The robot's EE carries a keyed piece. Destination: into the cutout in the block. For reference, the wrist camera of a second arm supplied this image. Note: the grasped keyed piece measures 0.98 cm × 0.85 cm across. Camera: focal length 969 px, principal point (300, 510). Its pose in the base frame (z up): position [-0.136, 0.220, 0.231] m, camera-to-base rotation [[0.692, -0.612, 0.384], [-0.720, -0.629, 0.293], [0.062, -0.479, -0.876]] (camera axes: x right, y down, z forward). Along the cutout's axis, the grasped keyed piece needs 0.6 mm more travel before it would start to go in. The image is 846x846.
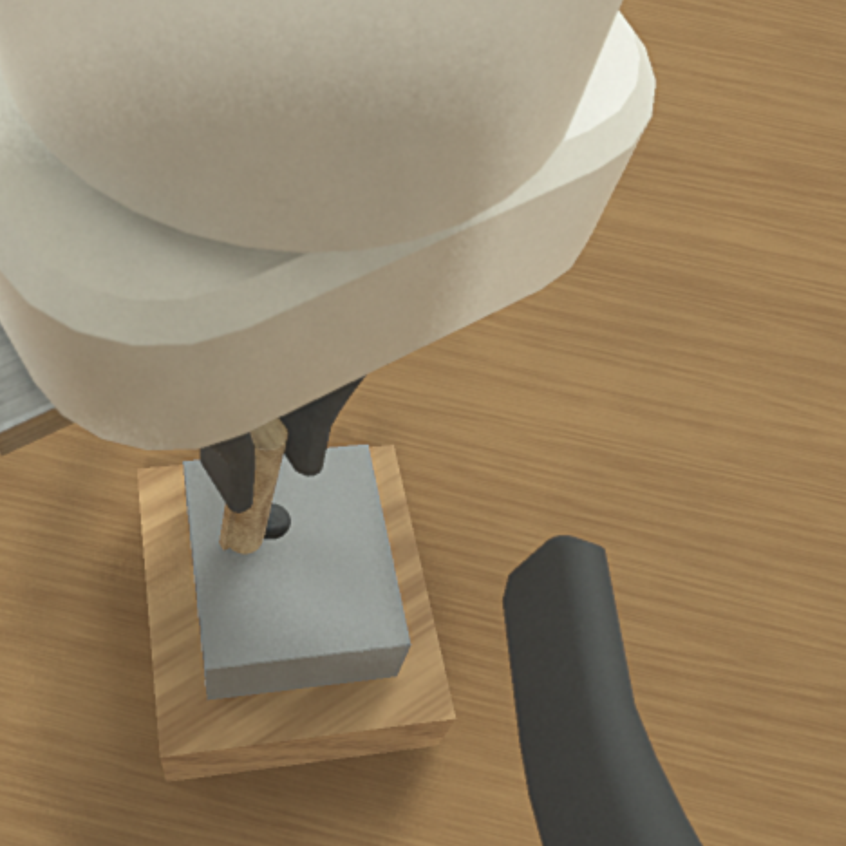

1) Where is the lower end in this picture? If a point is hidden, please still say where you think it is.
(243, 537)
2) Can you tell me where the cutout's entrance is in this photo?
(269, 521)
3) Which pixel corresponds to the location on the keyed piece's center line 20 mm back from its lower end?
(254, 486)
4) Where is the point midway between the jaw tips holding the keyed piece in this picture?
(261, 466)
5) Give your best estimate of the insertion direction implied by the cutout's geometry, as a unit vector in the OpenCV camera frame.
[-0.06, 0.48, 0.88]
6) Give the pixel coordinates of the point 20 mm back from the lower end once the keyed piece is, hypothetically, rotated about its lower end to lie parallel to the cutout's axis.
(244, 491)
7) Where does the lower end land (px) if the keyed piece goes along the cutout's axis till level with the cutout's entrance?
(243, 538)
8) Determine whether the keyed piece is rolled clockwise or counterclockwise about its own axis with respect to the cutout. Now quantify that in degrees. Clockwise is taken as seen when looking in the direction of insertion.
counterclockwise, 23°
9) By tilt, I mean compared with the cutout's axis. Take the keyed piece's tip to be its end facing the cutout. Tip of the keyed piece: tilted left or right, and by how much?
Left by 5°
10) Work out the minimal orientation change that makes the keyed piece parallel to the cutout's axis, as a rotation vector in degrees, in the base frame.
[-1, -6, 0]
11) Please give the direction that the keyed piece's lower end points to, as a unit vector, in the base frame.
[-0.11, 0.02, -0.99]
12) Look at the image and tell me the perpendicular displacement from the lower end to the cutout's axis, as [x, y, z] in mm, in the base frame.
[7.1, -1.0, 0.0]
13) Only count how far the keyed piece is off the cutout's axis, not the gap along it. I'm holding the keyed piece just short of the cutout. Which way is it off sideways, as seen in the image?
Left.
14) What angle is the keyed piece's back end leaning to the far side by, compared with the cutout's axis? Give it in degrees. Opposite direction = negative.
4
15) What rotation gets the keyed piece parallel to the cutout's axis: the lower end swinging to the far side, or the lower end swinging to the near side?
far side
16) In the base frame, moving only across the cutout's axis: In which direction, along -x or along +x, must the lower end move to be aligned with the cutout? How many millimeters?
+x, 7.1 mm
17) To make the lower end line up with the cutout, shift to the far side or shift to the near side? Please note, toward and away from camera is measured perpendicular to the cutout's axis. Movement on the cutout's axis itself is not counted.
far side
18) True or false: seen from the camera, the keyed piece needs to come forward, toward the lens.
False
